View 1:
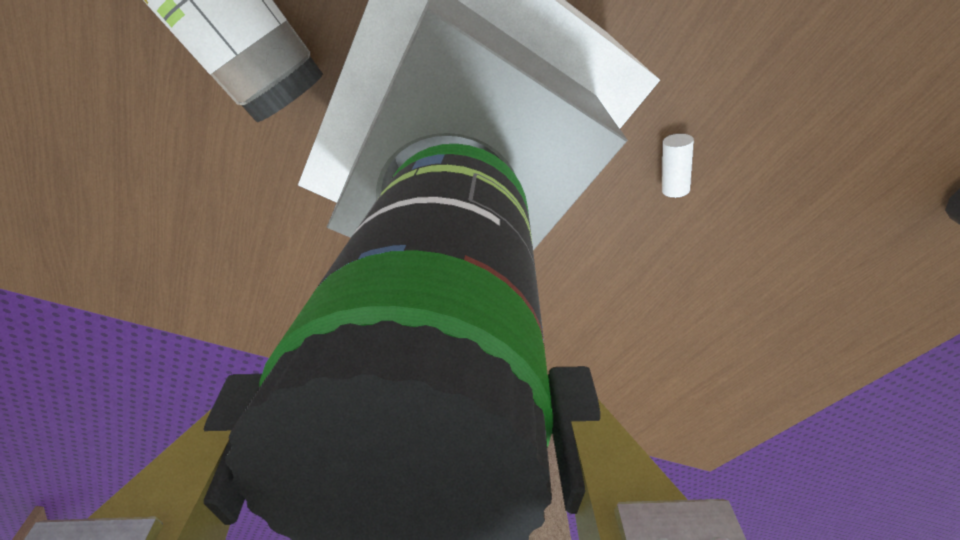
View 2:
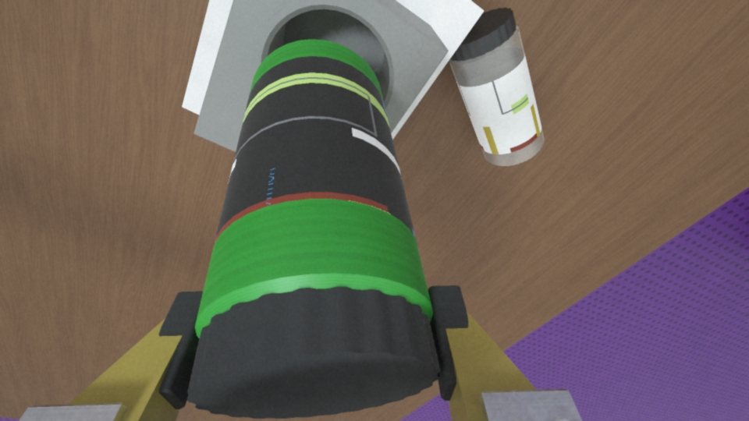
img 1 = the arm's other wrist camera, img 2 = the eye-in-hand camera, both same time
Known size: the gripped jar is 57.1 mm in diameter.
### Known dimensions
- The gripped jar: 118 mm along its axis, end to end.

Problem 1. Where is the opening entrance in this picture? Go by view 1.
(448, 202)
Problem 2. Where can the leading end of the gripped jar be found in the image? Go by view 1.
(456, 213)
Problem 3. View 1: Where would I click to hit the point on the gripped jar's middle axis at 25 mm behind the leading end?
(449, 241)
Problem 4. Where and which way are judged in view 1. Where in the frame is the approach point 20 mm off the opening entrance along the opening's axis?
(447, 228)
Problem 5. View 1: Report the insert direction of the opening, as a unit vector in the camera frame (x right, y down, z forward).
[-0.03, -0.65, 0.76]
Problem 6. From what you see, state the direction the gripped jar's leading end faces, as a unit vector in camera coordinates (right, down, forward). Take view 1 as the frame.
[0.05, -0.51, 0.86]
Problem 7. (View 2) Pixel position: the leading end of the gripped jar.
(318, 102)
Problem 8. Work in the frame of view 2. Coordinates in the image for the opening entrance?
(328, 80)
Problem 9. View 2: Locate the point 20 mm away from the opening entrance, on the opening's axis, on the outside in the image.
(325, 96)
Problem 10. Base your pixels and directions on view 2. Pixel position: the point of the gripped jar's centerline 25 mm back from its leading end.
(318, 137)
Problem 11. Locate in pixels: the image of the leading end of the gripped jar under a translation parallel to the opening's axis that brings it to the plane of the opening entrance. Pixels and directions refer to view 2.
(321, 89)
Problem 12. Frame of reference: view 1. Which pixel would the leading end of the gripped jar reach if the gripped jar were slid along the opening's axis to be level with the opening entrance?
(457, 193)
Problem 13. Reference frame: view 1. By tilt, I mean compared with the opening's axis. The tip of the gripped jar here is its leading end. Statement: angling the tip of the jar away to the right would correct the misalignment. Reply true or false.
false
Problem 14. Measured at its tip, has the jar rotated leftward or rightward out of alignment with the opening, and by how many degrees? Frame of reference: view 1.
Rightward, 5°
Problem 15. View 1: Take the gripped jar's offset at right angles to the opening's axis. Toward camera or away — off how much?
4.7 mm toward the camera.
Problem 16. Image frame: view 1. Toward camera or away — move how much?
4.7 mm away from the camera.
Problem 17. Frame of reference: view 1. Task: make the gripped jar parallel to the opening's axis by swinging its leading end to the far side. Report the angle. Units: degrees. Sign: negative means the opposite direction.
-9
